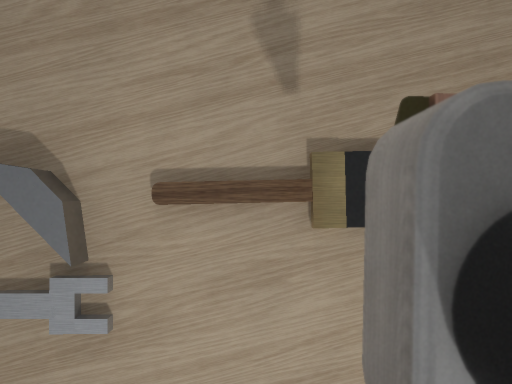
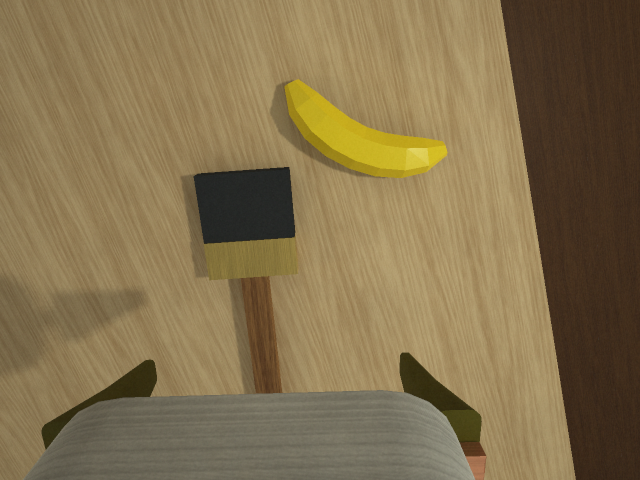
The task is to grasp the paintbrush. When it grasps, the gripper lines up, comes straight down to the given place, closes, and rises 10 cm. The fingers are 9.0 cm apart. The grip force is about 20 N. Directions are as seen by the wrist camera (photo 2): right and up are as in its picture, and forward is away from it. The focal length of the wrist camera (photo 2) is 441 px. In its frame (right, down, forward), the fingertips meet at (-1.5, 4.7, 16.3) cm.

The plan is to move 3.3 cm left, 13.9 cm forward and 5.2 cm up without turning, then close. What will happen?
It's held firmly, and lifts cleanly.

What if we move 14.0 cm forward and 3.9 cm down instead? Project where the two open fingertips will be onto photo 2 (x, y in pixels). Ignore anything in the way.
(231, 366) and (362, 362)
